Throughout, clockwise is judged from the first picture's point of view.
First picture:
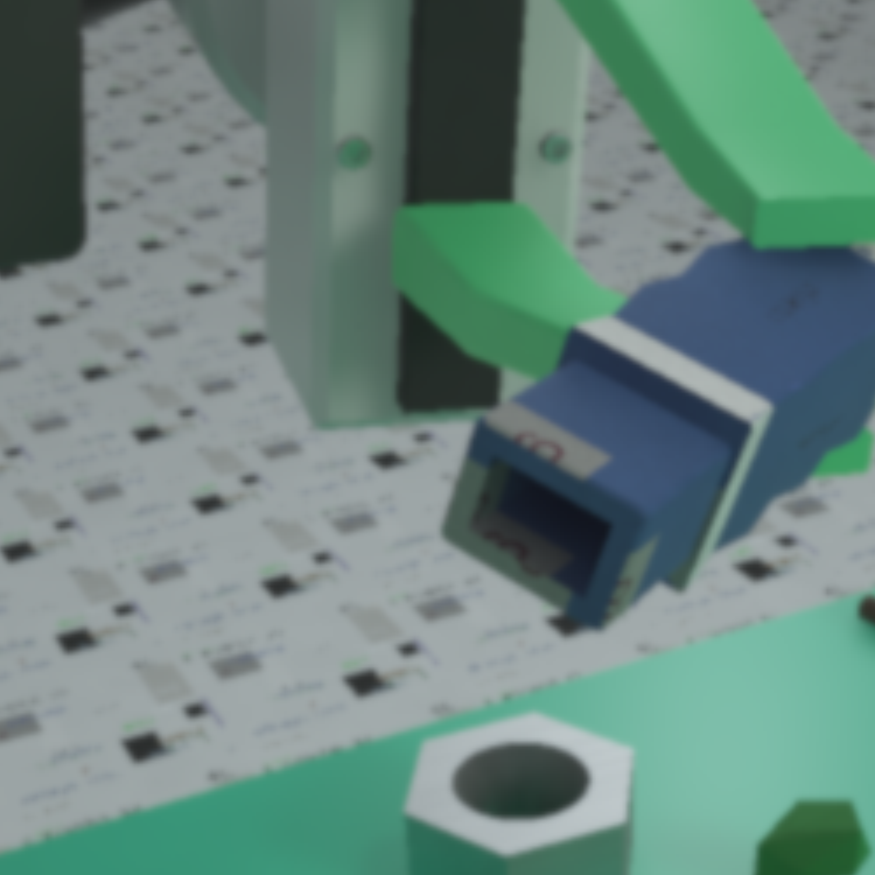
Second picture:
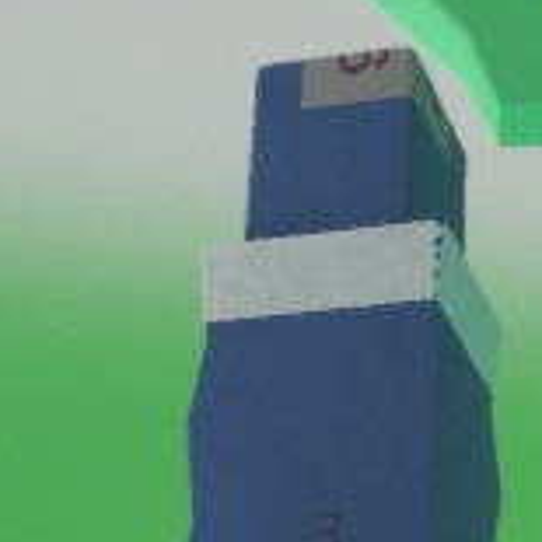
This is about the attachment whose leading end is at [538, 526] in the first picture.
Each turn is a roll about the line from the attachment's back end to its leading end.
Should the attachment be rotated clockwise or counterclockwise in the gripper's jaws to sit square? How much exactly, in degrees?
Counterclockwise, 15°
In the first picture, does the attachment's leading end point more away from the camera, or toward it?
Toward
